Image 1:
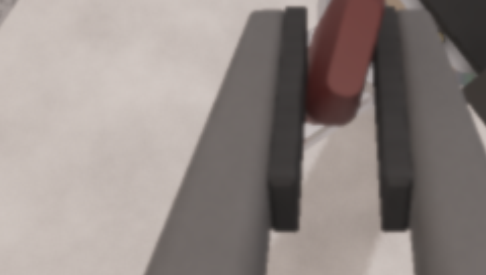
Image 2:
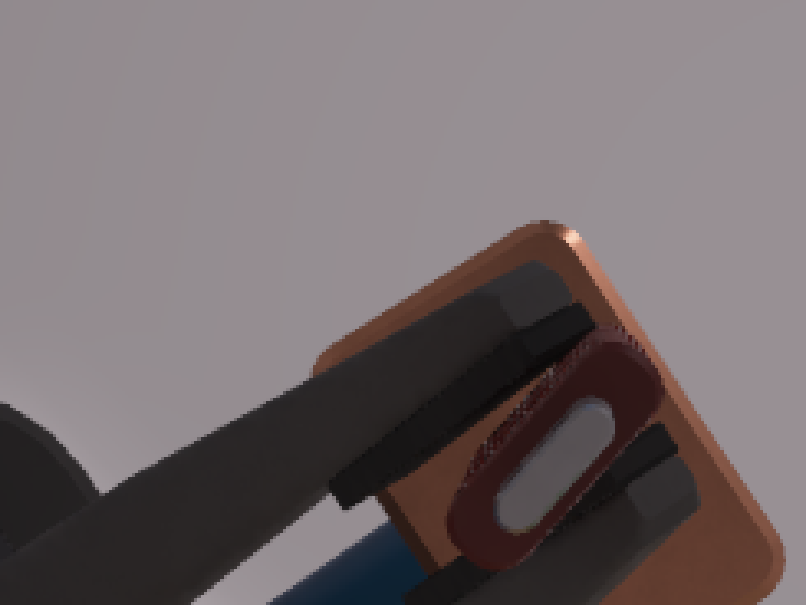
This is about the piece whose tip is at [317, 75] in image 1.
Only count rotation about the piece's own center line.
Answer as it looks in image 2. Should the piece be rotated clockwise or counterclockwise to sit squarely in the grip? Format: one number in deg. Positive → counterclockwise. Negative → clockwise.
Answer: -14.7
